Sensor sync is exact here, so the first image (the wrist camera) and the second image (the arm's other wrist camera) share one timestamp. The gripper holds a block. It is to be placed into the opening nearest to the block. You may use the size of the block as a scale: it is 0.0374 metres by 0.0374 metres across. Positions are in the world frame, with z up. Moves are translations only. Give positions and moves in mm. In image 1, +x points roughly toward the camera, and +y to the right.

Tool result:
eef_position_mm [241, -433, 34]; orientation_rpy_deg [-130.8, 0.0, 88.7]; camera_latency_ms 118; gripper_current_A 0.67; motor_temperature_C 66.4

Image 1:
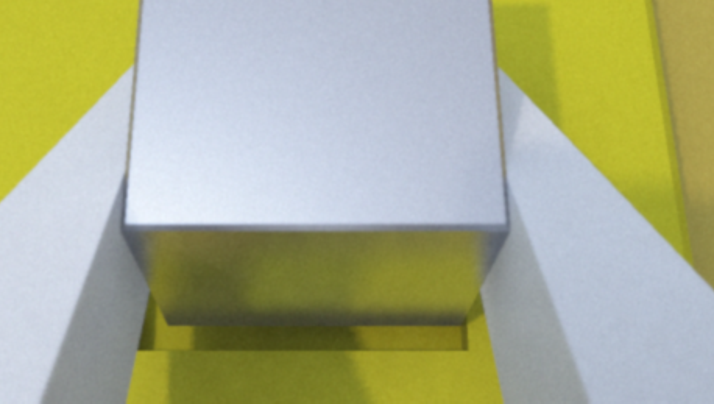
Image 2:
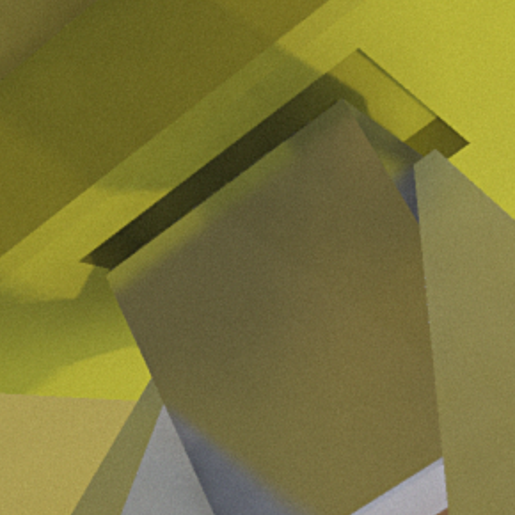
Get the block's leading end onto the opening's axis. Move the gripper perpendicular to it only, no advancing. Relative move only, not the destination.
[-1, -2, 0]
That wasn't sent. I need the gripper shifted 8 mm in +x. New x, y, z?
[249, -433, 34]
